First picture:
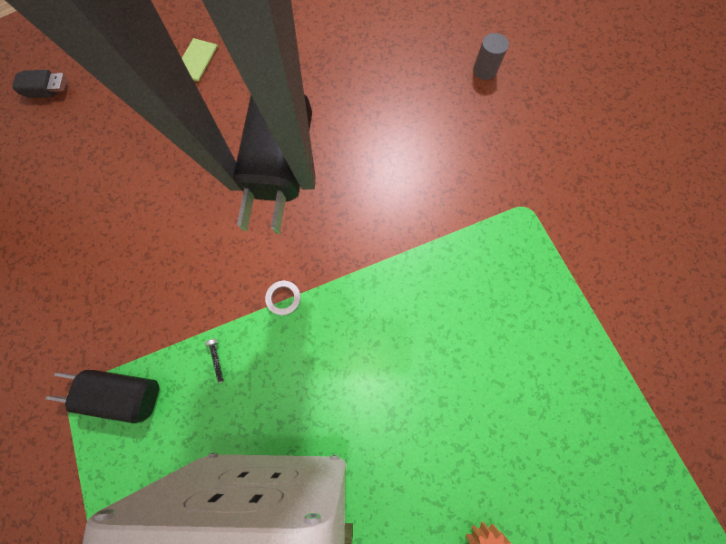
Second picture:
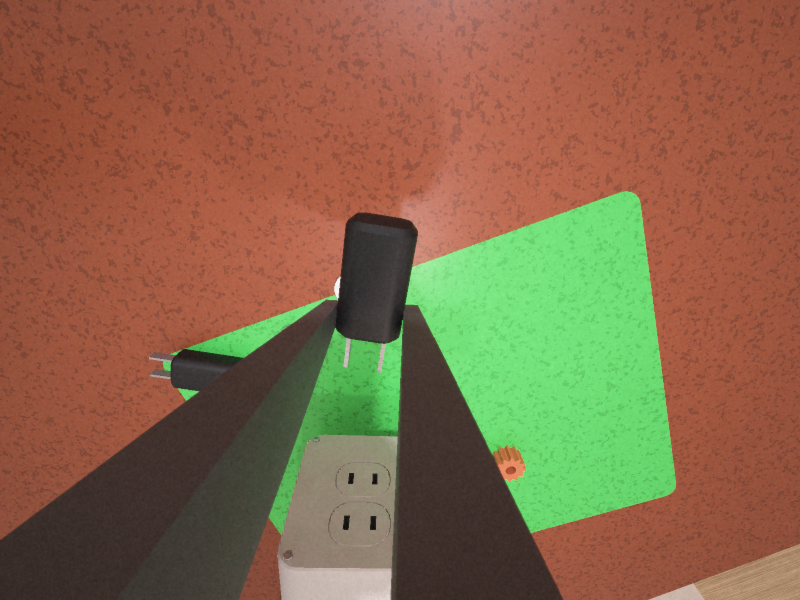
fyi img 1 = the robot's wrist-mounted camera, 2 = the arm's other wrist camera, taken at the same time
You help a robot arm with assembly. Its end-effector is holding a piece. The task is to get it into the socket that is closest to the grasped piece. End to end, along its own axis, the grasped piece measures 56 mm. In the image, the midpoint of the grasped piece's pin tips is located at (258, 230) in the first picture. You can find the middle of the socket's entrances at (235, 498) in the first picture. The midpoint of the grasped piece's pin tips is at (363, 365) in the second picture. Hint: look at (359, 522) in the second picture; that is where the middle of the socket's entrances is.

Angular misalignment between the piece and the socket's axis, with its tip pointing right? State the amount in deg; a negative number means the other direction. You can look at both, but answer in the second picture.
-6
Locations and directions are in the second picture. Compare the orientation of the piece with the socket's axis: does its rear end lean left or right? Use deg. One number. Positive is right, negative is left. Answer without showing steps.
+6
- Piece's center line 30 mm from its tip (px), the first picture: (272, 157)
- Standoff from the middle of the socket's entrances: 88.7 mm
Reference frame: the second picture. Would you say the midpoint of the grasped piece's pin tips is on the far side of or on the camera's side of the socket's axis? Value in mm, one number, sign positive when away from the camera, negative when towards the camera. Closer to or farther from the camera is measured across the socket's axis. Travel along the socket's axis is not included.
-3.7
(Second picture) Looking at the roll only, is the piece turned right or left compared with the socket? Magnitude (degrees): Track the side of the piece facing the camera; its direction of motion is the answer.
Left, 3°
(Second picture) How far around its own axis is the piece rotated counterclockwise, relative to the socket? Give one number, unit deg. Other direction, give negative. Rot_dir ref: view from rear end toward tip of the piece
-3
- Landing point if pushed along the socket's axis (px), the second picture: (359, 529)
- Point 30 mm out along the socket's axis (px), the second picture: (360, 474)
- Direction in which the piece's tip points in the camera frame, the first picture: [-0.11, 0.97, -0.23]
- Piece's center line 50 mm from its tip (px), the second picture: (380, 239)
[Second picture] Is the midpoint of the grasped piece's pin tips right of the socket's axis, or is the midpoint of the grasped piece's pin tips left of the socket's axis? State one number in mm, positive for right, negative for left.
-0.2
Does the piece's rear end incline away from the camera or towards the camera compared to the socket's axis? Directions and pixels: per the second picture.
Towards
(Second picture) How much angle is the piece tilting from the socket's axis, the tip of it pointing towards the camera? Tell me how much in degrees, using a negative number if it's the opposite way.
-3
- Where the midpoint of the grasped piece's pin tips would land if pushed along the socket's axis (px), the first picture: (231, 502)
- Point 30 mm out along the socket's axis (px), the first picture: (245, 397)
